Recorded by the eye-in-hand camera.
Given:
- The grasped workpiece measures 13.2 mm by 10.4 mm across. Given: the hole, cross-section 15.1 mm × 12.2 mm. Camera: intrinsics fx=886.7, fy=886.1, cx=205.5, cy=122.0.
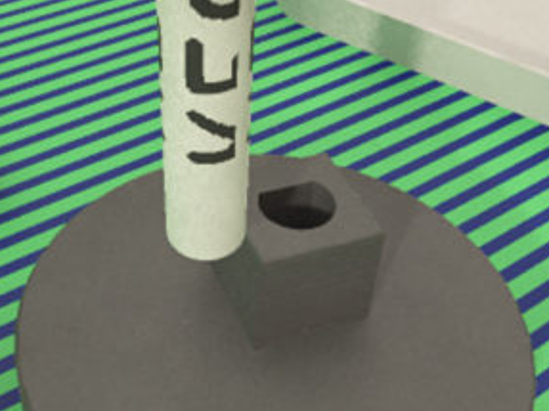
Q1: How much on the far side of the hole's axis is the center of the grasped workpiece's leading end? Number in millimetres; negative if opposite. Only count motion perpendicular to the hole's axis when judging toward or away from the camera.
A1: -19.4

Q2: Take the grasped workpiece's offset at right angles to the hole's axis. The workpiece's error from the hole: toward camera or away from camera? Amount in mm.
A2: Toward camera, 19.4 mm.
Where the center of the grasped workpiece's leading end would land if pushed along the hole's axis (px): [204, 268]
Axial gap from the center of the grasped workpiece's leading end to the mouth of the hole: 8.7 mm
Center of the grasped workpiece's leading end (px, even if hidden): [206, 232]
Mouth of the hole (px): [296, 202]

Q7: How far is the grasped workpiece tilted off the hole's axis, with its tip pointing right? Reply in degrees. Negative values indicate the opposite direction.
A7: 1

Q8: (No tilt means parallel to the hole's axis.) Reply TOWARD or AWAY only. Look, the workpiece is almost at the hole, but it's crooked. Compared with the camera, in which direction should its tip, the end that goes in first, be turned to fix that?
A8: TOWARD

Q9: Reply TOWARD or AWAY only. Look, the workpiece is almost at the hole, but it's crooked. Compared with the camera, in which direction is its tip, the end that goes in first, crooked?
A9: AWAY

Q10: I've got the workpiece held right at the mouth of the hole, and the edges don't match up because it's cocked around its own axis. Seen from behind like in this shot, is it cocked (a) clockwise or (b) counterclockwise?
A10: a

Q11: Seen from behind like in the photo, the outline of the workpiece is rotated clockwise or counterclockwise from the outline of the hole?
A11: clockwise
